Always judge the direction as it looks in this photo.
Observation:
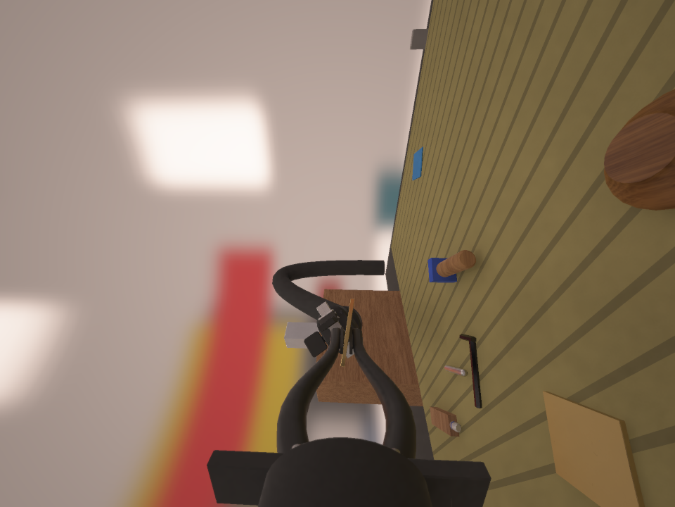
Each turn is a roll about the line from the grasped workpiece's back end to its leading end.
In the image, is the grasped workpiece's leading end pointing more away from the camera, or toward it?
away
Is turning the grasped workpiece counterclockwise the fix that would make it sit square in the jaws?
yes
